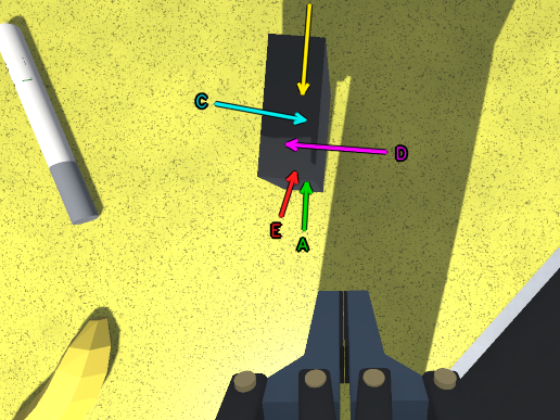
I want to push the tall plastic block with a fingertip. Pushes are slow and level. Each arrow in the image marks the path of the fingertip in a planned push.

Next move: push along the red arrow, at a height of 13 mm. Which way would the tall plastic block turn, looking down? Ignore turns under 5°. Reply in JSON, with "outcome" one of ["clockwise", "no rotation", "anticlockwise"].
{"outcome": "no rotation"}
